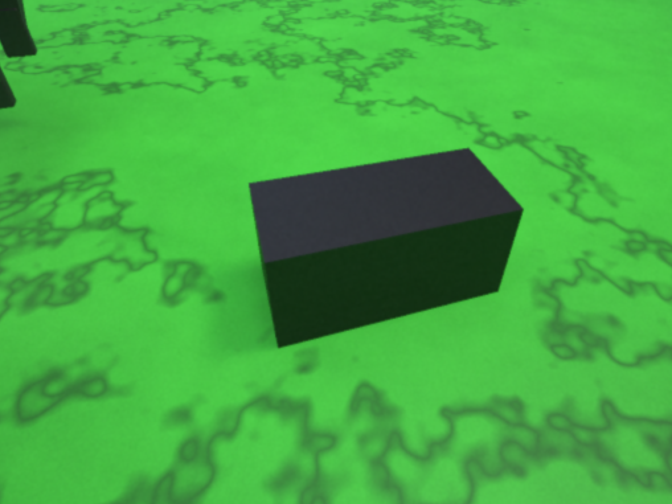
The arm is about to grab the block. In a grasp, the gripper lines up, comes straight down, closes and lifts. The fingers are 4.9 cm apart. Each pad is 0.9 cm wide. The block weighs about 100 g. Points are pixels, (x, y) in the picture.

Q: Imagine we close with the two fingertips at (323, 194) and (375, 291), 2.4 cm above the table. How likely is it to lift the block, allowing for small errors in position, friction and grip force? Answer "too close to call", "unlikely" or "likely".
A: likely
